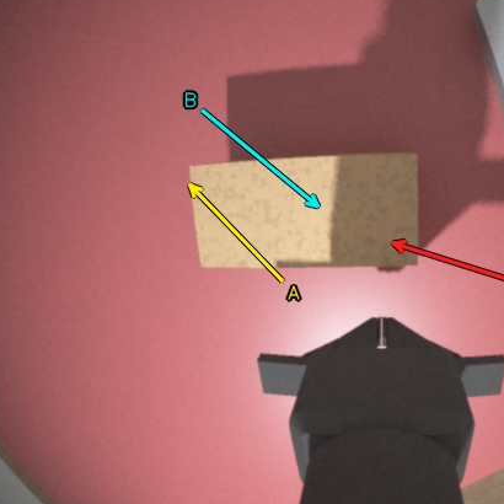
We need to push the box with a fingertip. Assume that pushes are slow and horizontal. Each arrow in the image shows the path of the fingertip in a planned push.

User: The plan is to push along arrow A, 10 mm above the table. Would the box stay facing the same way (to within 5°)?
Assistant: No
